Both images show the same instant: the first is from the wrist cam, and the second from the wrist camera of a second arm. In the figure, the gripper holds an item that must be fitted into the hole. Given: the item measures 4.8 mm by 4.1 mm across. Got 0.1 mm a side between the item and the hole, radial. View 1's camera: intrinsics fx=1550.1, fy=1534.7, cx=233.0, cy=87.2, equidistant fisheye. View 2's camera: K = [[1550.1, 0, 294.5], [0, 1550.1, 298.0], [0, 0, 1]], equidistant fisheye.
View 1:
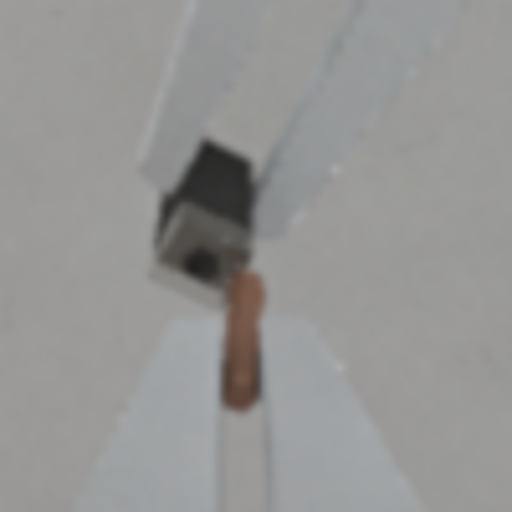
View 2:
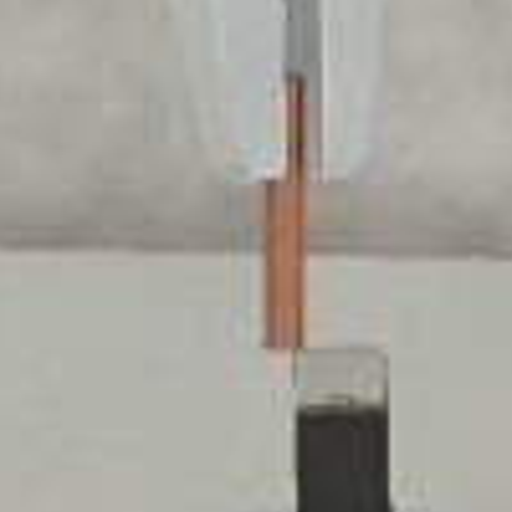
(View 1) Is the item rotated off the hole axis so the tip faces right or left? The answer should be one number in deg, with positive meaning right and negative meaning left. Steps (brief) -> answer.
Tip at (247, 284)
30 mm back along its center line: (239, 391)
If it were straight, that would be at (248, 395)
The difference has a component of 8.3 px left
At about 9.12 px/mm, that's 8.3 / 9.12 = 0.9 mm
Its rear end leans asin(0.9 / 30) = 2° that way, so its tip points right
So: 2
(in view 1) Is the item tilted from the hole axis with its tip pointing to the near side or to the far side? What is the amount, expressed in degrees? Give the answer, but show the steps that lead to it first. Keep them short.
If it were straight, the item would be seen about 24° from end-on
It's seen about 23° from end-on
Its rear end leans 24 - 23 = 1° to the near side, so its tip points to the far side
So: 1° to the far side
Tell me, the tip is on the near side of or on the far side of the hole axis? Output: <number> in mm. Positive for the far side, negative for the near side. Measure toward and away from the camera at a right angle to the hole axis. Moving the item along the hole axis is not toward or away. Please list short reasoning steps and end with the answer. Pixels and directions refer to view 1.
View 1: tip at (247, 284), hole at (201, 267)
View 2: tip at (283, 349), hole at (338, 349)
Let g be the gap along the axis, d the offset away from view 1's camera, and s the offset to the right in view 1
s ≈ 6.0 mm
In view 1 it looks 1.8 mm out along the axis: 0.4 g + 0.92 d - 0.03 s = 1.8
In view 2 it looks 0.2 mm out along the axis: 1.0 g + 0.07 d - 0.03 s = 0.2
Solving: g = 0.2 mm, d = 2.0 mm
So: 2.0
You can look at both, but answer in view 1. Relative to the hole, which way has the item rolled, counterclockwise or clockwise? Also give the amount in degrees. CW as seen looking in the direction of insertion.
Can't tell exactly from this view: probably between 14° clockwise and 21° counterclockwise. I'd look again from closer, or from another side.
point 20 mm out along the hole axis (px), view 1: (196, 335)
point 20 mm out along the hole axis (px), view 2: (333, 173)
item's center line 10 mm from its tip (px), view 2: (283, 261)
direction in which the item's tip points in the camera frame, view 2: [-0.01, 1.00, 0.04]
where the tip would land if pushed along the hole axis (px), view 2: (283, 351)
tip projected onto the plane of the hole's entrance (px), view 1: (247, 284)
